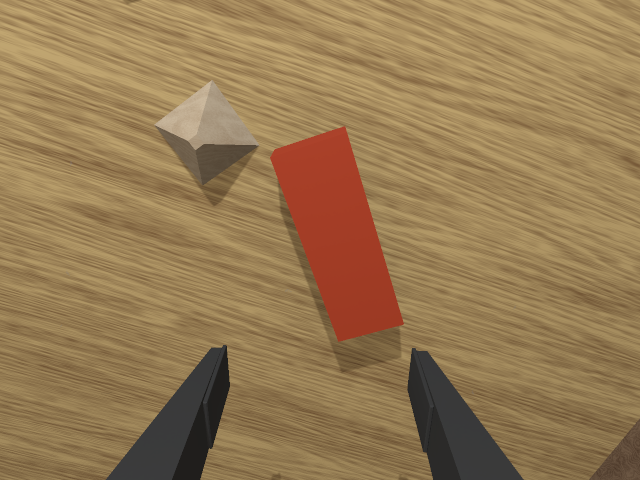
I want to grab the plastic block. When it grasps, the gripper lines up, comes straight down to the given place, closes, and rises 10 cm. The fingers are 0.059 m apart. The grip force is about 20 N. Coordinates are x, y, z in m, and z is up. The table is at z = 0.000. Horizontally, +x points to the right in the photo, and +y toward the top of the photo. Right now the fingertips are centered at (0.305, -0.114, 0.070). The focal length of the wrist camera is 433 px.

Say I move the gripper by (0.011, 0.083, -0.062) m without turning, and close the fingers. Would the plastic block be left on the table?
Yes
